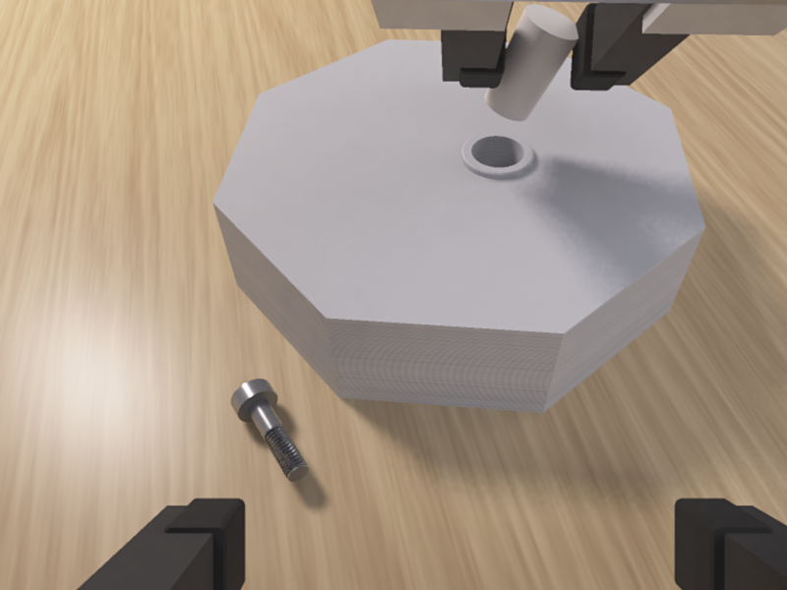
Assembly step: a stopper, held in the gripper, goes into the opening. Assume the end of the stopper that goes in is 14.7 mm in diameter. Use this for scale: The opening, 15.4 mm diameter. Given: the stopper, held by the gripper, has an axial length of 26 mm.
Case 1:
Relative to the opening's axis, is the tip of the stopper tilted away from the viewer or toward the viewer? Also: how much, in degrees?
4° toward
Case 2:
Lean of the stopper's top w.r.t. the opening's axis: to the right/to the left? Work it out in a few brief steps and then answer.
Tip at (506, 105)
20 mm back along its center line: (542, 41)
If it were straight, that would be at (514, 37)
The difference has a component of 28.0 px to the right
At about 3.96 px/mm, that's 28.0 / 3.96 = 7.1 mm
Its top leans asin(7.1 / 20) = 21° that way, so its tip points to the left
So: Right
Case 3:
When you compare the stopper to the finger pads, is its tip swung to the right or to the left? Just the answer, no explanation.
Left
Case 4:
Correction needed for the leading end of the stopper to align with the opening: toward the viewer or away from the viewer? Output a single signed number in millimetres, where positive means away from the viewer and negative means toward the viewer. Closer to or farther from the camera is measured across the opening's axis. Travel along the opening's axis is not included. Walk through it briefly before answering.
Tip at (506, 105), opening at (497, 151)
Gap along the axis ≈ 13.9 mm
Pushed straight in, it lands at (502, 147)
Its miss has a component of 4.6 px away from the viewer
Scale that way ≈ 2.06 px/mm
Offset = 4.6 / 2.06 = 2.2 mm
So: -2.2
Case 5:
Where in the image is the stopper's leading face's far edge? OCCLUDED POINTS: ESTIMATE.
(507, 93)
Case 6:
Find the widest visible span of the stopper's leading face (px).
49
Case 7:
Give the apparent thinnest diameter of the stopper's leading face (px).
23
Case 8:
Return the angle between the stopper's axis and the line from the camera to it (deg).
64
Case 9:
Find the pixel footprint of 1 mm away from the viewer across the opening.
2.1
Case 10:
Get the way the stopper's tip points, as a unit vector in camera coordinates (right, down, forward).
[-0.34, 0.63, 0.70]
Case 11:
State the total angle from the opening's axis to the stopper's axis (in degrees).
21
